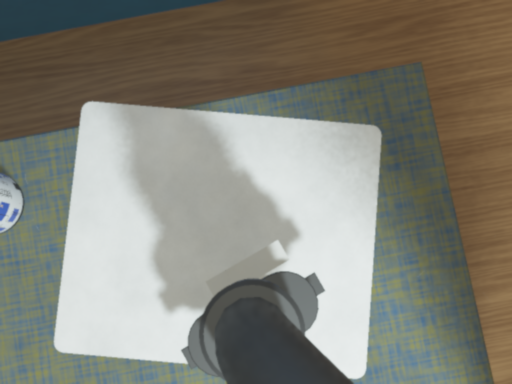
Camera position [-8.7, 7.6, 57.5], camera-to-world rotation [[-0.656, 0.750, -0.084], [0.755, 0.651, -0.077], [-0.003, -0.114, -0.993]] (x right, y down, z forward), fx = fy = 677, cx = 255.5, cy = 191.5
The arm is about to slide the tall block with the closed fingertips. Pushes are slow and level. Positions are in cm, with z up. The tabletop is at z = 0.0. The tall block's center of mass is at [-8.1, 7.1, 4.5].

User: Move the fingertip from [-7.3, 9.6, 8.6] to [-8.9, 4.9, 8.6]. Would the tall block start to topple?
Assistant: Yes
